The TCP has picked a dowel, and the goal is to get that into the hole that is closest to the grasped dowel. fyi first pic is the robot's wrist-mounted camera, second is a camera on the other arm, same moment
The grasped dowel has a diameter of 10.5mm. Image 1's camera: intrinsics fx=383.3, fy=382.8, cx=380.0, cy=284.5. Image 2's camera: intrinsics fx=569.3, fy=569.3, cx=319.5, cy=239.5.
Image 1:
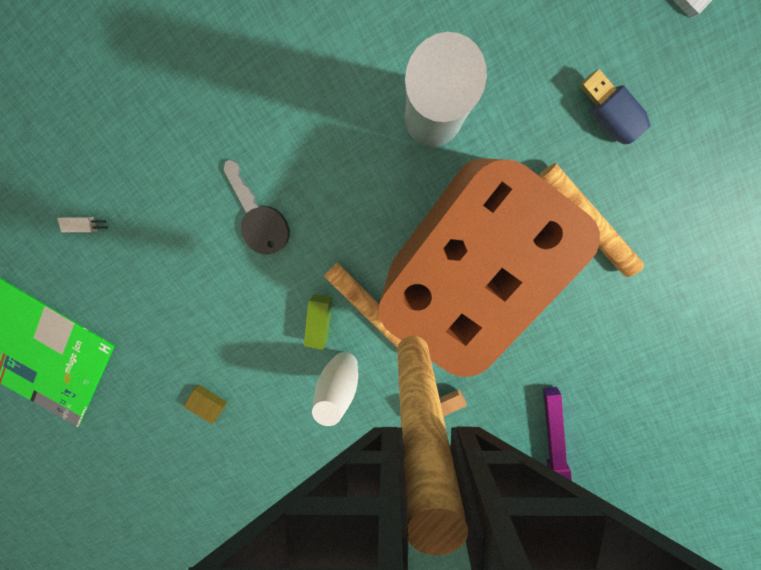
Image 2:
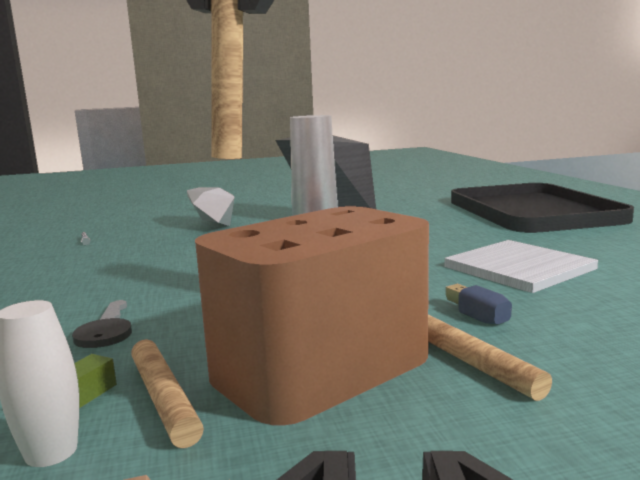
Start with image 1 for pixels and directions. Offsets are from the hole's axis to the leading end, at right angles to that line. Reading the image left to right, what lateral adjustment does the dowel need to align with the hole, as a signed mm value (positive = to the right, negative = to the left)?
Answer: +0.9 mm
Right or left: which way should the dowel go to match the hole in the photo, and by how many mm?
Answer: Right, 0.9 mm
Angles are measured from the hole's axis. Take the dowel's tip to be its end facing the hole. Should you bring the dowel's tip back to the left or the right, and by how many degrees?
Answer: The right, 5°
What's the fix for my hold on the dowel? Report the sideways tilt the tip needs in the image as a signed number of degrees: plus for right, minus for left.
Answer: 5°
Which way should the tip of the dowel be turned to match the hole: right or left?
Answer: Right
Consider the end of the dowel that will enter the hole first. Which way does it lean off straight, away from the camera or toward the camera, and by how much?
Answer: Away from the camera, 2°
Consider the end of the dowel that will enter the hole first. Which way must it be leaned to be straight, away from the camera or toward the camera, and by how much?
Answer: Toward the camera, 2°
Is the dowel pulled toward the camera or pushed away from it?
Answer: pushed
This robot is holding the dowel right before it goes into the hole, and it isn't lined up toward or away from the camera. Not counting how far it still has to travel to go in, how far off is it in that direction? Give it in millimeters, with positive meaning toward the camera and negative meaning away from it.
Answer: -7.8 mm
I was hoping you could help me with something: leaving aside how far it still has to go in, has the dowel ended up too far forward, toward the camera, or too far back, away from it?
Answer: back
